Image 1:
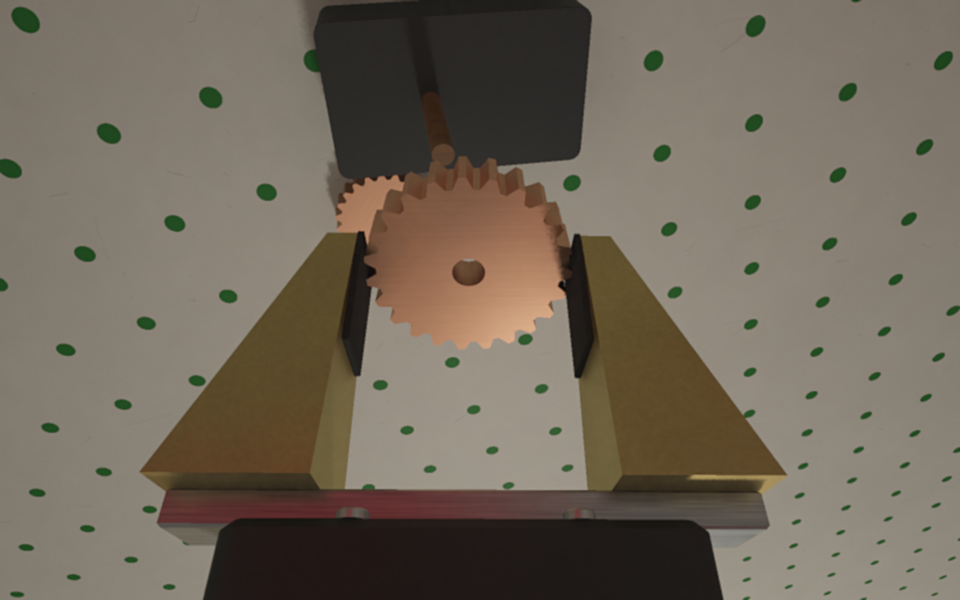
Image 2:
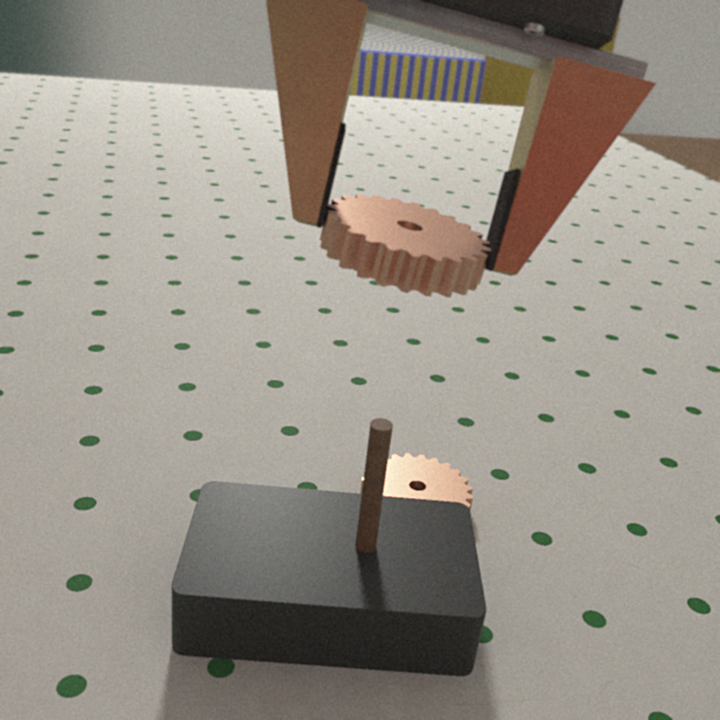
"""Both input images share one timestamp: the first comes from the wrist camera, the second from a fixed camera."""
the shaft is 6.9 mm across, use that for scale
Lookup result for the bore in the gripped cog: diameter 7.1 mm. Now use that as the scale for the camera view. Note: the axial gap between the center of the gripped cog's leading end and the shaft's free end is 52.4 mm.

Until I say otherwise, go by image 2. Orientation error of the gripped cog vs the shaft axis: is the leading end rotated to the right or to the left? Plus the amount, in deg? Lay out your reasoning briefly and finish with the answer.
Leading end at (400, 259)
10 mm back along its center line: (410, 224)
If it were straight, that would be at (405, 223)
The difference has a component of 5.2 px to the right
At about 3.82 px/mm, that's 5.2 / 3.82 = 1.4 mm
Its rear end leans asin(1.4 / 10) = 8° that way, so its leading end points to the left
Answer: Left, 8 deg
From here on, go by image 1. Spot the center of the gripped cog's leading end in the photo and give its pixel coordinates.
(468, 248)
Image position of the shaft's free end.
(443, 155)
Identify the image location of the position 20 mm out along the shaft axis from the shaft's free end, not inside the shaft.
(450, 185)
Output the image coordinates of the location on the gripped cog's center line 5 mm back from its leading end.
(468, 260)
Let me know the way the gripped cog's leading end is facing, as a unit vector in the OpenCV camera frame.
[-0.01, -0.61, 0.79]
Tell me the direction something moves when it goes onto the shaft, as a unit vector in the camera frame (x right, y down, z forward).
[-0.14, -0.61, 0.78]
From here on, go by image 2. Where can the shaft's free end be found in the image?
(381, 424)
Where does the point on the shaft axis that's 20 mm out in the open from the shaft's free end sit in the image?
(389, 365)
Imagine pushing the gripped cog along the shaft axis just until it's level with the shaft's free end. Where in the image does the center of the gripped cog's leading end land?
(378, 425)
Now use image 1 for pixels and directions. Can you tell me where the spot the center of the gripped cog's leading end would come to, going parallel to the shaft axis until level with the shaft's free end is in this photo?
(445, 152)
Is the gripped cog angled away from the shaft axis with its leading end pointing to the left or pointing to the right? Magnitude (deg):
Right, 8 deg
